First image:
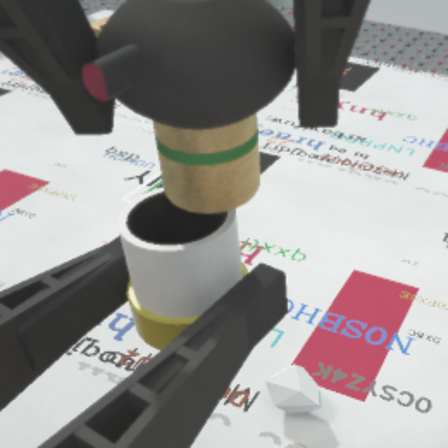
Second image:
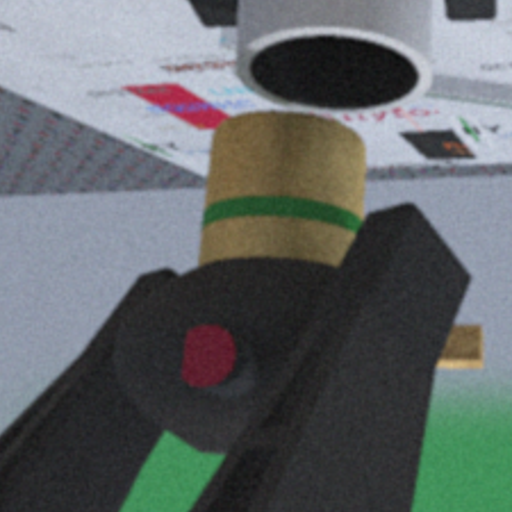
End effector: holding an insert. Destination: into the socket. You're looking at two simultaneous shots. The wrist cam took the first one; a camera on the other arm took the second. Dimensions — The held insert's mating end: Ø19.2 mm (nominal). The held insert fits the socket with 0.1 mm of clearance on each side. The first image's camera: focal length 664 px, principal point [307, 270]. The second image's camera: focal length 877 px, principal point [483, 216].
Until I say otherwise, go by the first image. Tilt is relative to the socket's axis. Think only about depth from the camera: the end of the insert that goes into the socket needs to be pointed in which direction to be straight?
Toward the camera
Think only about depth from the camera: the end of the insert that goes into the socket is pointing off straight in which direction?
Away from the camera
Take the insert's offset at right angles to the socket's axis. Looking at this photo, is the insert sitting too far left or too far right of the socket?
It's sitting too far right.
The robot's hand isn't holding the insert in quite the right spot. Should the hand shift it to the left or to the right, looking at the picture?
It should shift it to the left.
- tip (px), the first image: [212, 186]
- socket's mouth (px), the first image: [177, 215]
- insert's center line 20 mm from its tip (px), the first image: [202, 93]
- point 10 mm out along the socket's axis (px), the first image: [170, 173]
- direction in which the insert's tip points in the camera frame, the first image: [0.00, 0.76, 0.65]
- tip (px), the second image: [291, 140]
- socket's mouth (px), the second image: [335, 75]
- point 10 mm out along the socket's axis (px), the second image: [333, 151]
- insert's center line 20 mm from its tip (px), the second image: [278, 293]
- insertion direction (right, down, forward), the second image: [-0.02, -0.96, 0.30]
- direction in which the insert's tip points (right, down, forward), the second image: [0.01, -0.95, 0.31]
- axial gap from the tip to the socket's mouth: 6.4 mm
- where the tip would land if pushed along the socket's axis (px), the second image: [293, 93]
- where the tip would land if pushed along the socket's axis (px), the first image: [216, 213]
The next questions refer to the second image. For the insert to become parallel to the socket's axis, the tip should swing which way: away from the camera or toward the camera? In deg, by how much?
0.3° toward
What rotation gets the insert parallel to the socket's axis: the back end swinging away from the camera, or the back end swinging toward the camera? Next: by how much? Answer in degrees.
0.3° away
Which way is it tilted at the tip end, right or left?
right
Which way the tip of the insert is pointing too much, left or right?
It points too much to the right.
